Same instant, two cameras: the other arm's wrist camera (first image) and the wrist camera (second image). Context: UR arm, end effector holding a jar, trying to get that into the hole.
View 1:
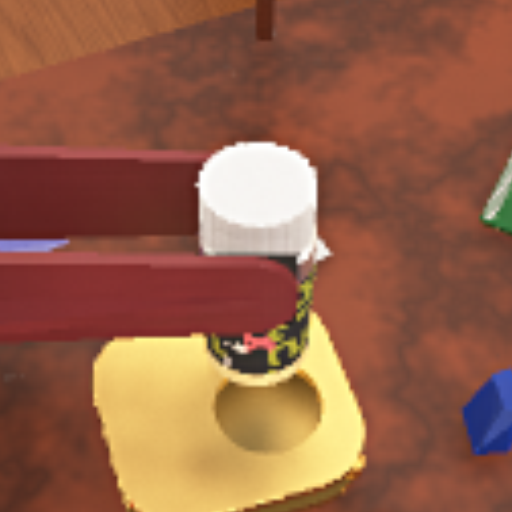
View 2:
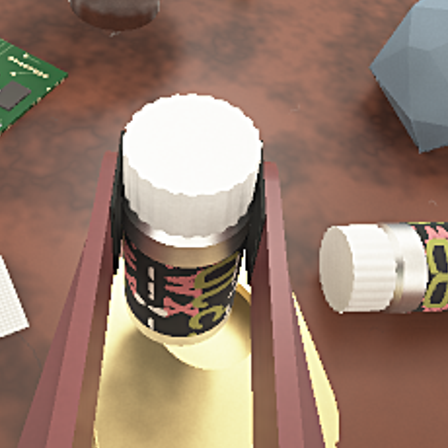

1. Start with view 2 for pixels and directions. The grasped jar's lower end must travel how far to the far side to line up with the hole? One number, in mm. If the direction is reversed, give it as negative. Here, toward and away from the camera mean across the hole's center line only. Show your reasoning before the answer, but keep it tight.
View 2: bottom at x=178, y=300, hole at x=208, y=317
View 1: bottom at x=256, y=348, hole at x=268, y=405
Let g be the gap along the axis, d the offset away from view 2's camera, and s the offset to the right in view 2
s ≈ -8.3 mm
In view 2 it looks 1.3 mm out along the axis: 0.49 g + 0.87 d + 0.04 s = 1.3
In view 1 it looks 14.0 mm out along the axis: 0.48 g - 0.16 d - 0.86 s = 14.0
Solving: g = 12.6 mm, d = -5.2 mm
Final answer: 5.2
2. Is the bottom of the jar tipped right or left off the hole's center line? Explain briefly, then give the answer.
Bottom at x=178, y=300
50 mm back along its center line: x=190, y=161
If it were straight, that would be at x=215, y=164
The difference has a component of 24.1 px left
At about 5.52 px/mm, that's 24.1 / 5.52 = 4.4 mm
Its upper end leans asin(4.4 / 50) = 5° that way, so its bottom points right
Final answer: Right
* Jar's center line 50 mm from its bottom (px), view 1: x=257, y=202
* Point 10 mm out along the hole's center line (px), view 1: x=269, y=385
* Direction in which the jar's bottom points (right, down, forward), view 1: [-0.01, 0.54, 0.84]
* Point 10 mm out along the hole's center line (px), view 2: x=215, y=298
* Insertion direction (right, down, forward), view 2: [-0.13, 0.64, 0.76]
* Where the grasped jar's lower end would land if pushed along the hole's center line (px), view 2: x=172, y=324
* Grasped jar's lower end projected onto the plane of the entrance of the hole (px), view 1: x=256, y=374
